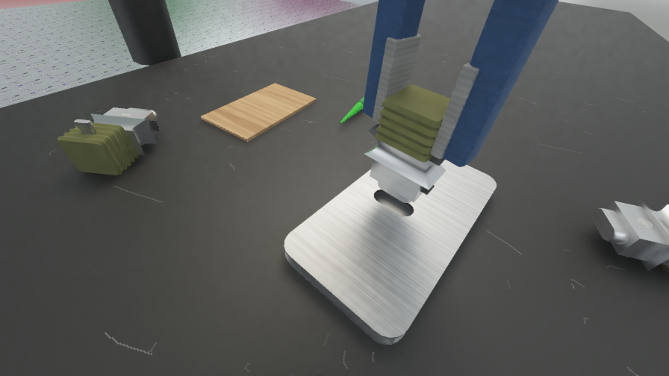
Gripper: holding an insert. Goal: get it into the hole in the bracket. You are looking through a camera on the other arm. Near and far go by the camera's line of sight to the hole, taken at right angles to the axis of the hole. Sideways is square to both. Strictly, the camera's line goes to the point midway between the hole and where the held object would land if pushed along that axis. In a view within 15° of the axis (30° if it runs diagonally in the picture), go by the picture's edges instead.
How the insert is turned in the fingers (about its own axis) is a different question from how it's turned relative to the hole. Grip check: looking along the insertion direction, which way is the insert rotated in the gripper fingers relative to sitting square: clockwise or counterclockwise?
Counterclockwise

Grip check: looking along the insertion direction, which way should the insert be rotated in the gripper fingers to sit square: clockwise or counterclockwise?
Clockwise

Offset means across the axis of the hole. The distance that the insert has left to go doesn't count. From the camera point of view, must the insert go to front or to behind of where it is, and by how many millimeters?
To behind, 1.8 mm

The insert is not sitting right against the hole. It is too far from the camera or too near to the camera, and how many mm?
Too near to the camera, by 1.8 mm.
